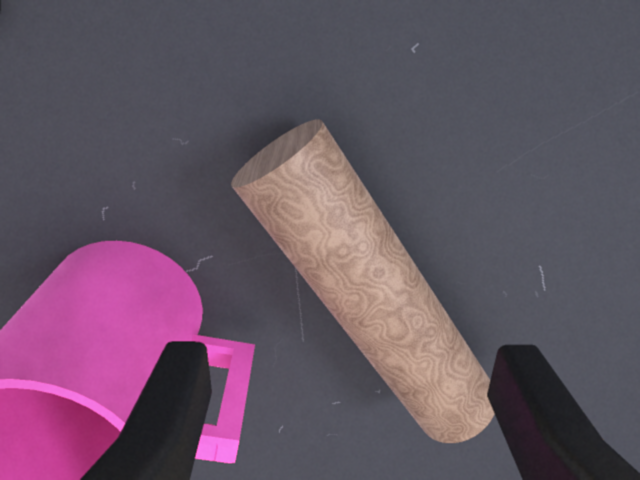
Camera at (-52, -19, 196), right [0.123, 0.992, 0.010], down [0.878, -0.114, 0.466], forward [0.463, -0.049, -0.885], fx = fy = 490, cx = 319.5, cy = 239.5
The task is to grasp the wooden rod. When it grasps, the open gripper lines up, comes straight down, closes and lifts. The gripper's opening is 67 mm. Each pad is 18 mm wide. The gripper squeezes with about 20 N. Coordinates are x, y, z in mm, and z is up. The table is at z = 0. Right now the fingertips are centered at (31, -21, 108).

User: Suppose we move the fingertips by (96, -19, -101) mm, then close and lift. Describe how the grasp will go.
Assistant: A finger hits the wooden rod on the way in.

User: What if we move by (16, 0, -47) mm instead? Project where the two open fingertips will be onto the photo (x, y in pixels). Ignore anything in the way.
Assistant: (247, 308) and (445, 310)

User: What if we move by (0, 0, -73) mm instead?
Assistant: (247, 231) and (428, 234)
